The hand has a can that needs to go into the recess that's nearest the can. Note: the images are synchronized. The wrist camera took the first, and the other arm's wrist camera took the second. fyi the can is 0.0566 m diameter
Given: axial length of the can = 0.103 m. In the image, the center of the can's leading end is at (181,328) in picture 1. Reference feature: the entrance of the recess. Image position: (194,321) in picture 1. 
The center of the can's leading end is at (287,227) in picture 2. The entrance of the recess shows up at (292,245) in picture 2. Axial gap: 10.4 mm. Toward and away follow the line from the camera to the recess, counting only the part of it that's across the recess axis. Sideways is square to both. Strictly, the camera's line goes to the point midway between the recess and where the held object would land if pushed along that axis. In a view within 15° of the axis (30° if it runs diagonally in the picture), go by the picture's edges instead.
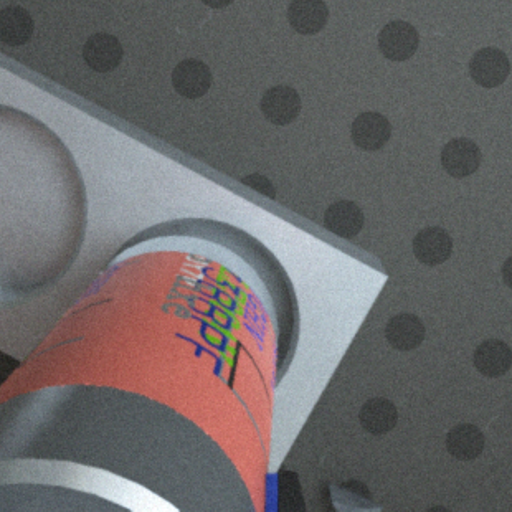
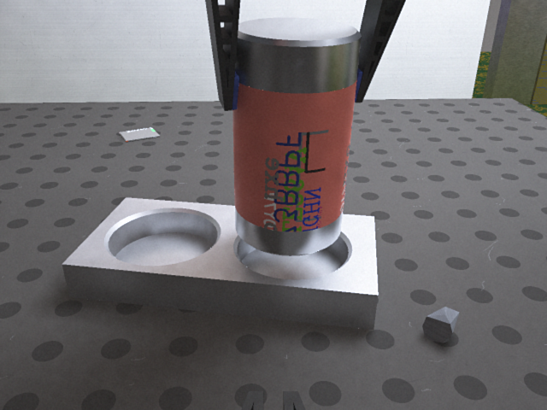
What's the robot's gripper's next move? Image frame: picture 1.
Swing the can's rear end 3° toward the viewer, pivoting on its leading end. Move the can 0.003 m to the right. Then guide it straight in.
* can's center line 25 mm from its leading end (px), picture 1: (163,371)
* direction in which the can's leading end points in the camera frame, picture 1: [0.03, -0.13, 0.99]
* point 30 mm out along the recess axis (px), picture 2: (293,195)
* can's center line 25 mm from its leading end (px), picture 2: (289,186)
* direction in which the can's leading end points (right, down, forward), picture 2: [-0.02, 0.87, 0.50]
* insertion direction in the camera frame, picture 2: [0.00, 0.89, 0.45]
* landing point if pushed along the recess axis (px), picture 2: (287,243)
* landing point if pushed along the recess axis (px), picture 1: (187,315)
